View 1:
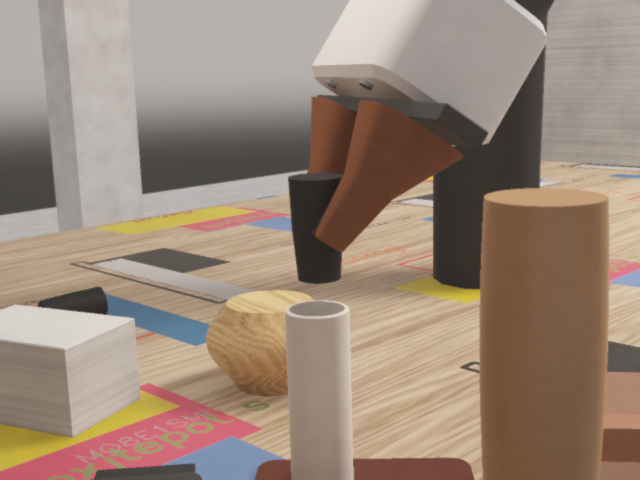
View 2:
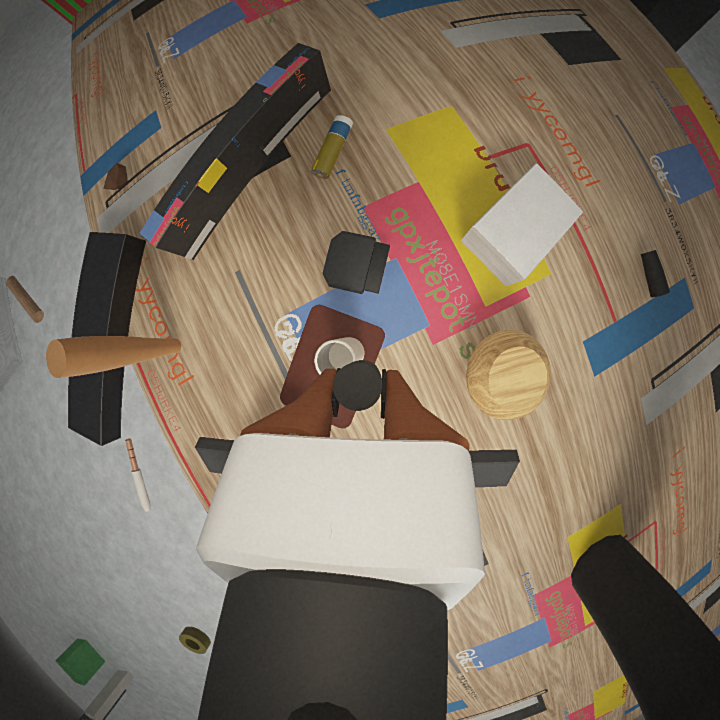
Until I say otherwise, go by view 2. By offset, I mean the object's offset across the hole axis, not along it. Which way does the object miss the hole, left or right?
right
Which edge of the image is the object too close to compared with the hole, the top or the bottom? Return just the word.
bottom
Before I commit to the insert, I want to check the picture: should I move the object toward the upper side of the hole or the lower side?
Move it toward the upper side in the picture.
